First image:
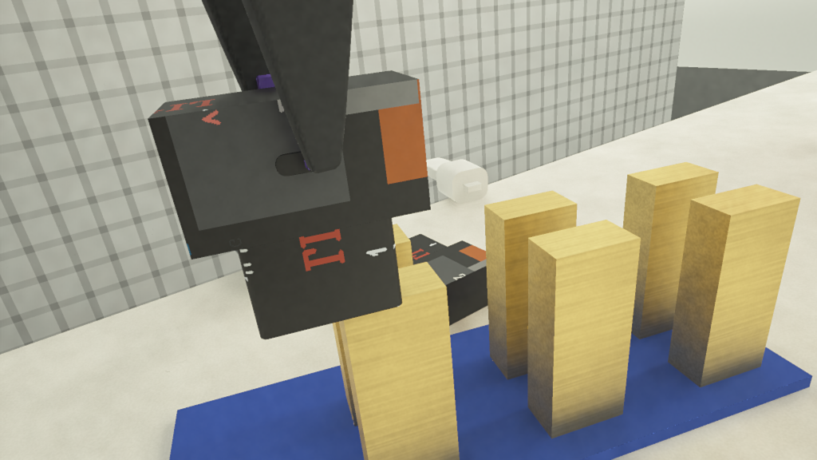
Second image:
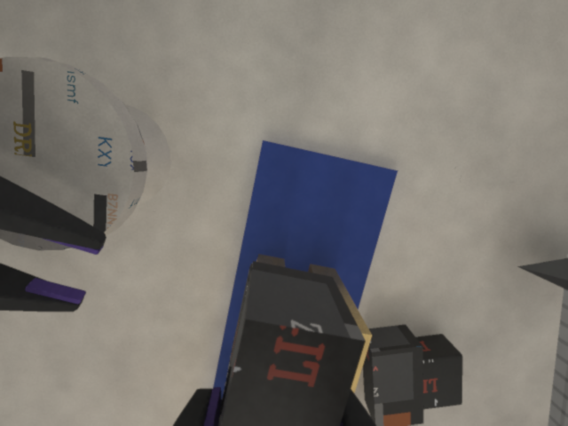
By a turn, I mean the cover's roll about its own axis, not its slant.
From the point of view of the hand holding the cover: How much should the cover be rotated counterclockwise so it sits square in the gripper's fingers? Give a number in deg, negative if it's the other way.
13
